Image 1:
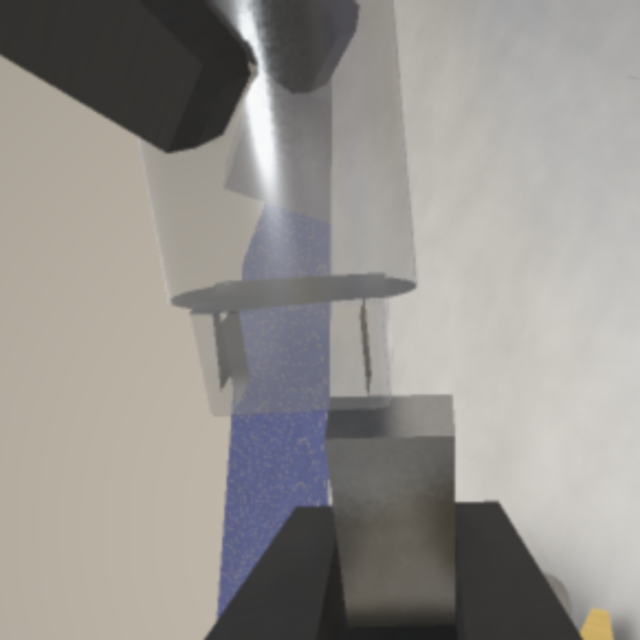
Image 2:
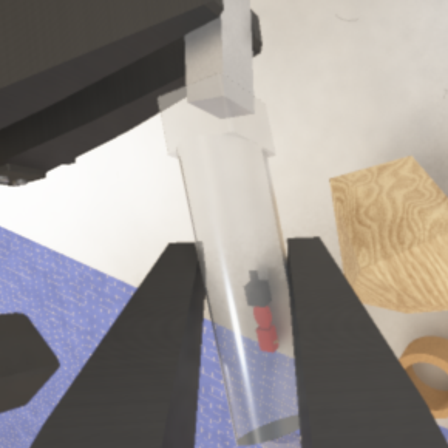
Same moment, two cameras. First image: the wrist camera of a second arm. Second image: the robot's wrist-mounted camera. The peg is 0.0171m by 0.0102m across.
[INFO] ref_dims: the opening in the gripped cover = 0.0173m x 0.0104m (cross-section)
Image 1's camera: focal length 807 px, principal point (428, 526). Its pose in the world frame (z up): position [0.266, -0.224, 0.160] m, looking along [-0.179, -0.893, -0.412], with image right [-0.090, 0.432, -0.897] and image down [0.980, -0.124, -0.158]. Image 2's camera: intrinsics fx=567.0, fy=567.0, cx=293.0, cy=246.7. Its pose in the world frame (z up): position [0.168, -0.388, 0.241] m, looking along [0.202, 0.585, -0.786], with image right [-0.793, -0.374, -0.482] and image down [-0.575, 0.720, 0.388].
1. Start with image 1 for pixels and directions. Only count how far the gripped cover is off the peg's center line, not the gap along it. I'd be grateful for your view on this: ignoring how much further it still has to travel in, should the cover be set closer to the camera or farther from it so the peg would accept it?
closer
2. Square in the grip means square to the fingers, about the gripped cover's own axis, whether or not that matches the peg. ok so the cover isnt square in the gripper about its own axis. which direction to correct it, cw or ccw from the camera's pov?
cw
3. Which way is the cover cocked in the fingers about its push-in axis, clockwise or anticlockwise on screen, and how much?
anticlockwise, 24°
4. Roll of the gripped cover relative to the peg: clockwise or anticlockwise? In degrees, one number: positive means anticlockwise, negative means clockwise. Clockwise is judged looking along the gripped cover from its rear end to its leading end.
0
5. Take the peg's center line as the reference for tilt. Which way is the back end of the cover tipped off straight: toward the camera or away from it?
The back end is tipped away from the camera.
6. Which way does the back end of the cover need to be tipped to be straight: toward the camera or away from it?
The back end needs to be tipped toward the camera.
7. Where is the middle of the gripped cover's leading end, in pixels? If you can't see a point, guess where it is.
(306, 389)
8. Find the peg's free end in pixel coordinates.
(390, 415)
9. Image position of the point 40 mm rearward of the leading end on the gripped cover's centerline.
(261, 53)
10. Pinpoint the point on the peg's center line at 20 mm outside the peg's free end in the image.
(382, 274)
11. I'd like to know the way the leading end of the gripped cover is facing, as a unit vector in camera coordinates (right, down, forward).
[0.05, 0.86, 0.51]
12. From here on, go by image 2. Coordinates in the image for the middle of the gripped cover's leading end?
(214, 100)
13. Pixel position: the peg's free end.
(222, 108)
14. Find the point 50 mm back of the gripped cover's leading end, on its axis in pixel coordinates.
(256, 311)
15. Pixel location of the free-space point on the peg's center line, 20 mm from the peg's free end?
(225, 186)
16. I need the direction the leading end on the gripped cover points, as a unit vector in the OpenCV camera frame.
[-0.20, -0.97, 0.14]
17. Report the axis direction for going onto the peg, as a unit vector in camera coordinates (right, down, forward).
[-0.04, -1.00, 0.05]
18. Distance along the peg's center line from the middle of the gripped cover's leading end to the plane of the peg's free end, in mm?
2 mm
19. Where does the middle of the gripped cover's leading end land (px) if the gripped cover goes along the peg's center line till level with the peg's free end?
(214, 92)
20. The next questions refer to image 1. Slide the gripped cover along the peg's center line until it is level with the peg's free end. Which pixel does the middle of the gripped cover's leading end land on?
(308, 401)
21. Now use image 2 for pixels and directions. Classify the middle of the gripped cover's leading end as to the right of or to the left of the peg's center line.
Left
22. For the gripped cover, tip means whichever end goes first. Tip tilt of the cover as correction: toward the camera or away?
As correction, the tip should be tilted 6° toward the camera.
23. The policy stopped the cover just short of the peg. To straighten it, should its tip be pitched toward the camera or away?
Its tip should be pitched toward the camera.
